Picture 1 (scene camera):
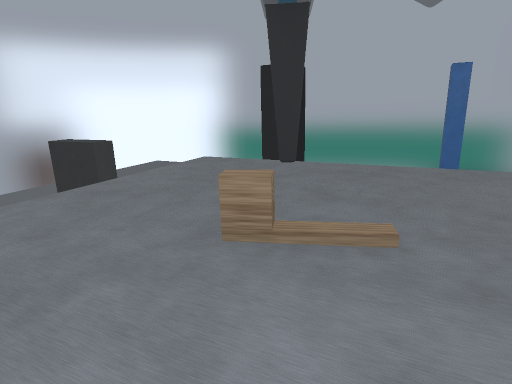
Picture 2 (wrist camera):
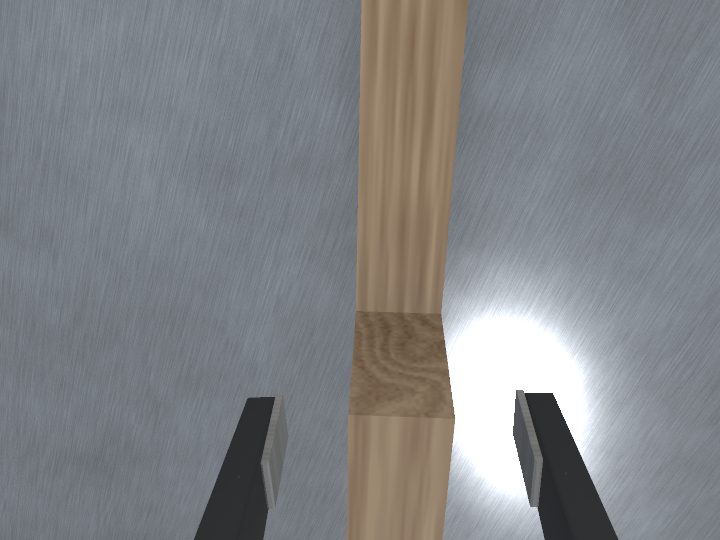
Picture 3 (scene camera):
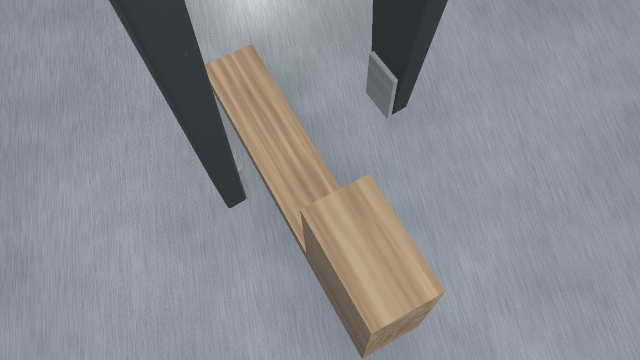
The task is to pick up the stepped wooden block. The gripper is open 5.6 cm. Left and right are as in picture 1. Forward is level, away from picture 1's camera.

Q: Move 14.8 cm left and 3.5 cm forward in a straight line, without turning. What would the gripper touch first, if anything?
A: Nothing
